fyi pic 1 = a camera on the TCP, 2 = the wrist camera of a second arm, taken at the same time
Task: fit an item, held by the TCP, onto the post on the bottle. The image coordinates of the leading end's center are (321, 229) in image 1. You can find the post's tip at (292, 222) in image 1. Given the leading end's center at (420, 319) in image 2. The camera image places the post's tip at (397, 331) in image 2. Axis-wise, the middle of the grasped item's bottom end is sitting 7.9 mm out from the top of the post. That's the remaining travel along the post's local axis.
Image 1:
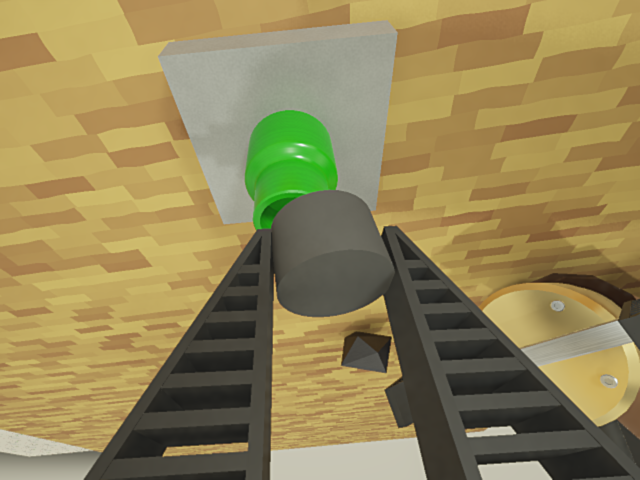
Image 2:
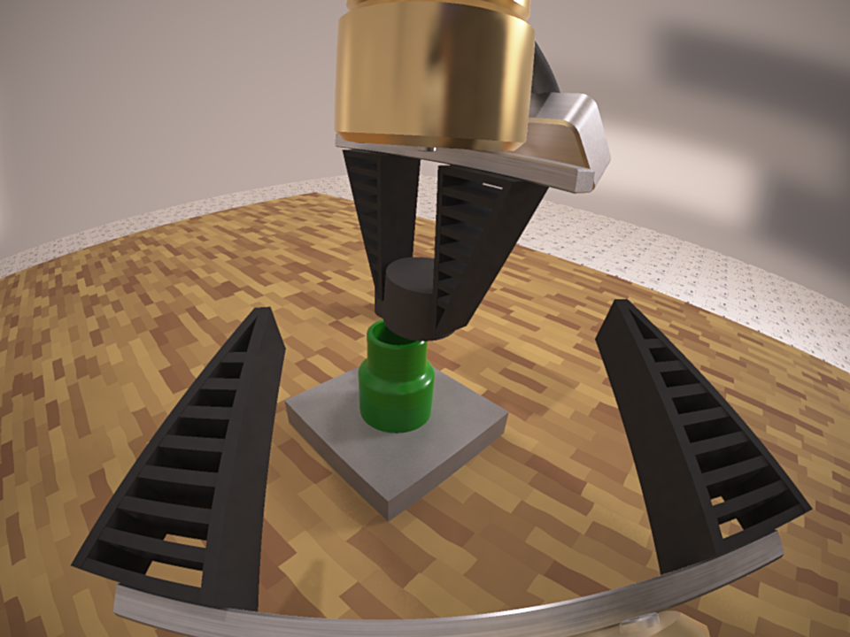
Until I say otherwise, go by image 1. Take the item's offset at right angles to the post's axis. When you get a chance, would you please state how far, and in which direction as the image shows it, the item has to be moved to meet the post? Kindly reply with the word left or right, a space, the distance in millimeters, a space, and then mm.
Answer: left 8.4 mm
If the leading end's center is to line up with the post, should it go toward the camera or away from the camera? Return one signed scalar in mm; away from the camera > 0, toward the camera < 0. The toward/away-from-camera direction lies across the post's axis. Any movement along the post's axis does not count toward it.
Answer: 4.3
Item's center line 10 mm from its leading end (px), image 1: (328, 256)
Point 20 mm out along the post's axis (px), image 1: (294, 274)
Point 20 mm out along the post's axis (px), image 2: (398, 286)
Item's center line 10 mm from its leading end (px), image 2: (423, 297)
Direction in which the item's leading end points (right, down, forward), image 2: [-0.11, 0.83, 0.54]
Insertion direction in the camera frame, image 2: [-0.06, 0.88, 0.47]
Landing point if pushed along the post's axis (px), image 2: (419, 336)
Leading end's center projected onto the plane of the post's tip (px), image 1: (319, 210)
